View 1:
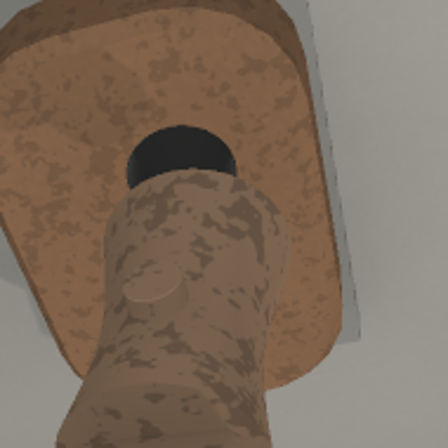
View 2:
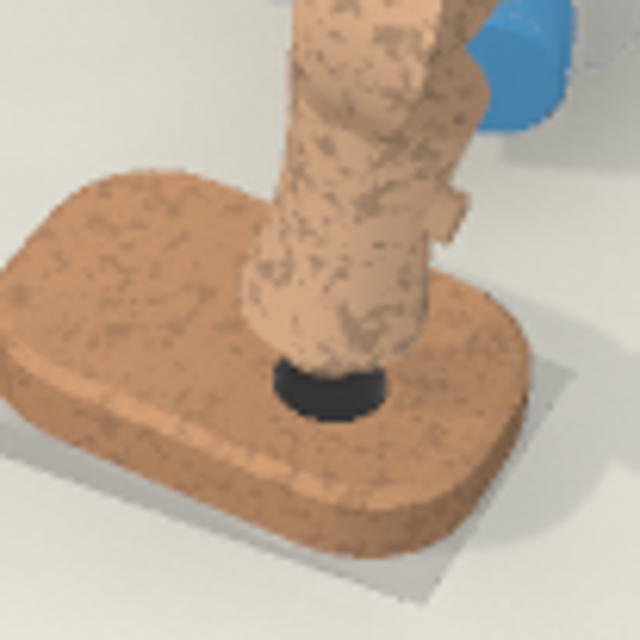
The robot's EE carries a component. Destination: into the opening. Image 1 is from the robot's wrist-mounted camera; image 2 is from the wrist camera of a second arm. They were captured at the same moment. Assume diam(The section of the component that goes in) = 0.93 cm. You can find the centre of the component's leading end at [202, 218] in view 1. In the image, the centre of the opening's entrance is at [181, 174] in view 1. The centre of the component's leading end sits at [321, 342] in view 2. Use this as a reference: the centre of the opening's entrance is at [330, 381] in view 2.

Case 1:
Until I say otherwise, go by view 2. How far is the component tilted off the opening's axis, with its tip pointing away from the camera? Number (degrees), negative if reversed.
-1.3

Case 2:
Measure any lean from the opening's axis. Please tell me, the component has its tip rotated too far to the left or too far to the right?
Too far to the left.

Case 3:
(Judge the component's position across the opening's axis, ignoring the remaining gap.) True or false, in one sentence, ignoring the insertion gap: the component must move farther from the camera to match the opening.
True, it must move farther from the camera.
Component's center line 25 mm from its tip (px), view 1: [173, 403]
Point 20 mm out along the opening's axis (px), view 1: [173, 318]
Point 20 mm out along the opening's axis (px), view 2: [349, 224]
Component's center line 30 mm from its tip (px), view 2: [385, 94]
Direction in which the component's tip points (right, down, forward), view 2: [-0.24, 0.80, 0.54]
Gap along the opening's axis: 0.68 cm
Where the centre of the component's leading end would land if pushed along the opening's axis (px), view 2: [315, 393]
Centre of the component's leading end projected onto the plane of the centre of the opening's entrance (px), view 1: [203, 173]
